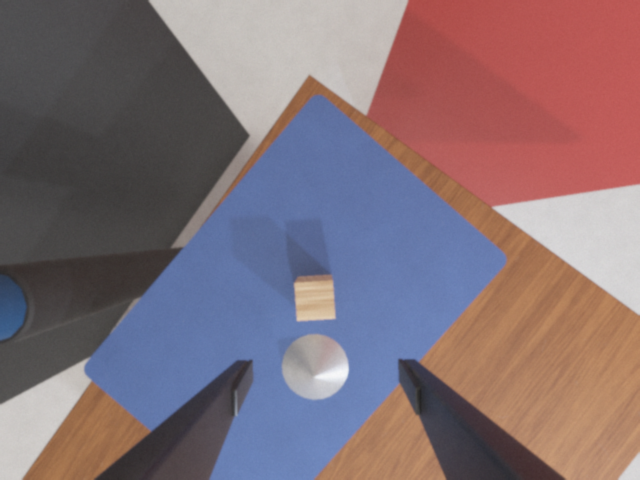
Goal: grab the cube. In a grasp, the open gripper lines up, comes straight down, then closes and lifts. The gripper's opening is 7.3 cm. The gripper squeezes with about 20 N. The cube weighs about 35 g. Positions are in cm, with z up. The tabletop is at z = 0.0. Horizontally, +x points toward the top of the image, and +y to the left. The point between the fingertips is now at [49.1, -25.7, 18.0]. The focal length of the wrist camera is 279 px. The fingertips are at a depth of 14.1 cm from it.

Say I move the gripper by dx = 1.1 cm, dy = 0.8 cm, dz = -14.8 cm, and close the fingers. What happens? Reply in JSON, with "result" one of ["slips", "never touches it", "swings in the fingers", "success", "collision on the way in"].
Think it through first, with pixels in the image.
Open fingertips: [281, 289] and [352, 288]
Their height above the table: 3.2 cm
Way in: clear.
The fingers overlap it by 0.6 cm from their tips.
Width at the pads: 3.8 cm
Once gripped, the pads press on it head-on.
Weight: about 35 g
Center of mass: [315, 296], 1.0 cm horizontally from the middle of where it's gripped
The pads can hold that.
Answer: {"result": "success"}

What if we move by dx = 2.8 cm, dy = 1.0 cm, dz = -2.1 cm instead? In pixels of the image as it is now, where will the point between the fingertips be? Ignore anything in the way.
[308, 303]

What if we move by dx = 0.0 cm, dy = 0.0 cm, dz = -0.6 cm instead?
[325, 364]
